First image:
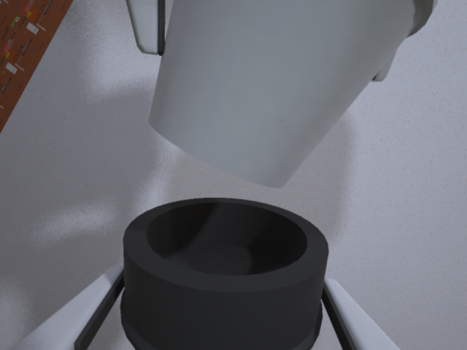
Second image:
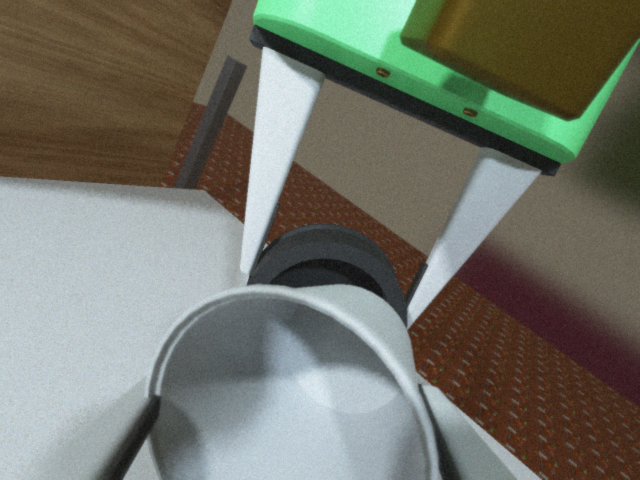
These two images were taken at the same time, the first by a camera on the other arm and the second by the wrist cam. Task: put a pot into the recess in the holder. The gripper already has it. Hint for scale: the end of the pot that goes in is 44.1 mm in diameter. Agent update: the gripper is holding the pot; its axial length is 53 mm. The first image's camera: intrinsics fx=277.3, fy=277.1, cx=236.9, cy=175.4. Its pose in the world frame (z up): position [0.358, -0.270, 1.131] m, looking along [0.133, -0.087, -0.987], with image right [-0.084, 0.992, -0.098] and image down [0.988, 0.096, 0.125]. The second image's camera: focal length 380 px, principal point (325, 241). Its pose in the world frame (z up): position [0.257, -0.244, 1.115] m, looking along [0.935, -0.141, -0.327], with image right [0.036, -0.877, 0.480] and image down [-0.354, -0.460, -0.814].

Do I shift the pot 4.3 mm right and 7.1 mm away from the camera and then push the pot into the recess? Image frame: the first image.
Not yet. Swing the pot's tail end 22.3° left, pivoting on its leading end. Then make that move, and slide it straight in.
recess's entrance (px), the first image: (227, 229)
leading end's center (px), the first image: (219, 150)
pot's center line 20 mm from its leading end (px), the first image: (249, 88)
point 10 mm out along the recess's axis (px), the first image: (229, 202)
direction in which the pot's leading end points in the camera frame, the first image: [-0.45, 0.87, 0.23]
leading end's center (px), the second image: (344, 350)
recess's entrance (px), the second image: (323, 323)
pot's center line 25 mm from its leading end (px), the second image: (318, 383)
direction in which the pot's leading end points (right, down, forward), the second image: [0.33, -0.09, 0.94]
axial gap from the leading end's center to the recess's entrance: 29.0 mm
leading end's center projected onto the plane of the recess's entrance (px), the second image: (339, 311)
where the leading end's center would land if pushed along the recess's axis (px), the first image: (214, 237)
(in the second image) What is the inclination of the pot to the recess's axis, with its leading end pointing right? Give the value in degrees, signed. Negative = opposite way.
19.5
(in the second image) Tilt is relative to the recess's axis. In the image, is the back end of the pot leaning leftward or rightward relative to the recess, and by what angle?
Leftward, 19.5°
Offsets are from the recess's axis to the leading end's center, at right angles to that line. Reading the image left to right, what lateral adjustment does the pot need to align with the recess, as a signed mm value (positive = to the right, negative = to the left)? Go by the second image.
-6.9 mm
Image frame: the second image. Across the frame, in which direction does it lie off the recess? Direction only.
right
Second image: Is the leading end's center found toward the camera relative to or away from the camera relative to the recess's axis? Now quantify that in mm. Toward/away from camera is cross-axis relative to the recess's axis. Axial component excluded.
4.6 mm toward
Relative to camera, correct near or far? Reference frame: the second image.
Far
